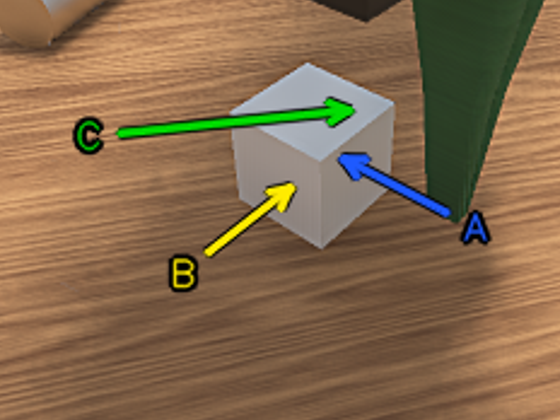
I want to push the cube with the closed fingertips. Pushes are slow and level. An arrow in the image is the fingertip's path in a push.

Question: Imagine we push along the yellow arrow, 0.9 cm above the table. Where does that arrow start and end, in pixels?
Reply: From [208, 252] to [290, 188]

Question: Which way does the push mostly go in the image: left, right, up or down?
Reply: right

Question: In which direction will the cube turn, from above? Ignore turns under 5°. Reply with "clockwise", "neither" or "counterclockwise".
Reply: neither
